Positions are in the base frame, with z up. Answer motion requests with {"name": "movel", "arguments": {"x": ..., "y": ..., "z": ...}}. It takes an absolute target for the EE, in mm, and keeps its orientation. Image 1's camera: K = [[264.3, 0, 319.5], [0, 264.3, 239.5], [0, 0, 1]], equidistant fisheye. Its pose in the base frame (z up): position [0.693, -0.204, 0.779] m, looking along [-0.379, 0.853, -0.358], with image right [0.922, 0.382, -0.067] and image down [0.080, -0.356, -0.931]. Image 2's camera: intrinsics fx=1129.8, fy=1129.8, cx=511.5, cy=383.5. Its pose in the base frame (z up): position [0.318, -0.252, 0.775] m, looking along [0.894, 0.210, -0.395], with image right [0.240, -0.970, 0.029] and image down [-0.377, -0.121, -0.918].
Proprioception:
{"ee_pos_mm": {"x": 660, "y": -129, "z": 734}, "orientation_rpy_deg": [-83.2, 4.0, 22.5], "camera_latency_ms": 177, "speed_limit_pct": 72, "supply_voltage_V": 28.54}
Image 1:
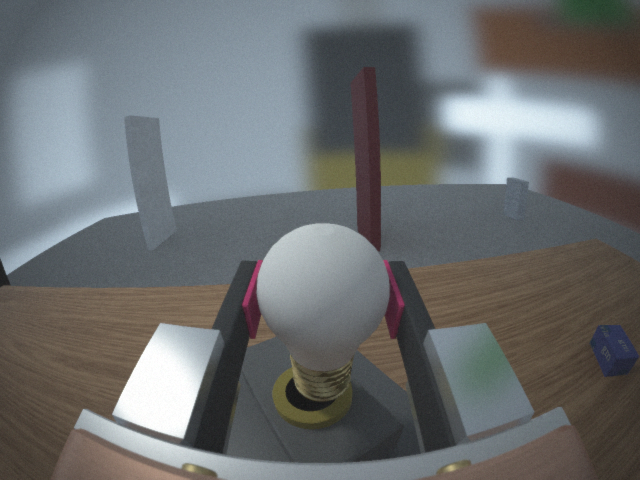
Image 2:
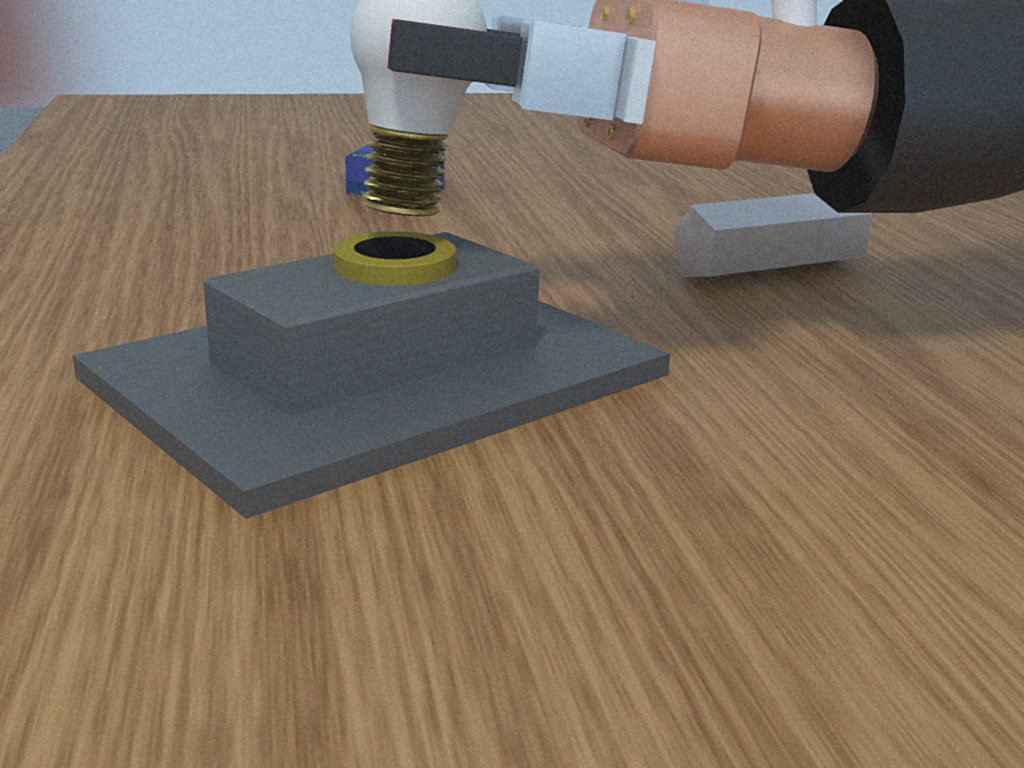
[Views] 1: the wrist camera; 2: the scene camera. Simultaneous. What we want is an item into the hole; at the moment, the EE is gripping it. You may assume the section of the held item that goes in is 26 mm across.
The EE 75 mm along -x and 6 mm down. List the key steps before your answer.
Now at {"x": 660, "y": -129, "z": 734}
Move by {"x": -75, "y": 0, "z": -6}
x: 660 - 75 = 585
y: -129 + 0 = -129
z: 734 - 6 = 728
Answer: {"name": "movel", "arguments": {"x": 585, "y": -129, "z": 728}}
